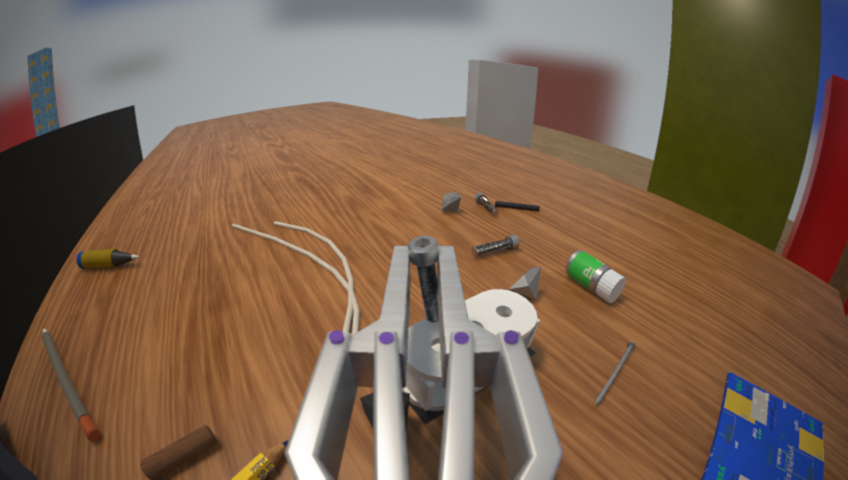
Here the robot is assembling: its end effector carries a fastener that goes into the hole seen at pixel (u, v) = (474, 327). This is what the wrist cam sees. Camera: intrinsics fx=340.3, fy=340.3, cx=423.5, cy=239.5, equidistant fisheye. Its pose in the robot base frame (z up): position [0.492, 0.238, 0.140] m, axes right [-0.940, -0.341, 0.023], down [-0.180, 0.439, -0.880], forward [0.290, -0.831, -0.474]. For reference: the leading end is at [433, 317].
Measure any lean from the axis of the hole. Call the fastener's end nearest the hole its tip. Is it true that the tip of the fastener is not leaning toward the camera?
Yes

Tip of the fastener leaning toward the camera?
No

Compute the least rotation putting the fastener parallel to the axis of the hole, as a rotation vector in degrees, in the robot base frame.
[4, -10, 1]

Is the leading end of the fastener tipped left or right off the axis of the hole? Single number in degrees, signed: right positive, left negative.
11

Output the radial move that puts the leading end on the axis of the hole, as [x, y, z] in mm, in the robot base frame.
[-19.9, -2.1, -1.2]

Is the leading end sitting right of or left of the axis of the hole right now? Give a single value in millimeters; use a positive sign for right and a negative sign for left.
-20.0

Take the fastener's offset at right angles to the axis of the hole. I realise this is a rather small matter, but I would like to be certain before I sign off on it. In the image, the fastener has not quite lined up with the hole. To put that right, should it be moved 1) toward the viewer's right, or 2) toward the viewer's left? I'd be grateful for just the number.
1

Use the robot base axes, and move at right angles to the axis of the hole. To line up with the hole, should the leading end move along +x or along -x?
-x

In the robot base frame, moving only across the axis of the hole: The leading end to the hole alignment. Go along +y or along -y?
-y

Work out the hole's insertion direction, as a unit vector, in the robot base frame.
[0.06, -0.04, -1.00]
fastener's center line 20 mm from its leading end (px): [429, 285]
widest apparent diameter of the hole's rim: 18 px
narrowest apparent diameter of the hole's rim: 13 px
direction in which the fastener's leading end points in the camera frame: [0.13, 0.84, 0.53]

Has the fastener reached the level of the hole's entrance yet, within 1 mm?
yes
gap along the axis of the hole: 0.8 mm
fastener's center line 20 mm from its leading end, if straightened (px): [437, 285]
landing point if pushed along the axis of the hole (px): [433, 318]
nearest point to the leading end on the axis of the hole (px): [475, 326]
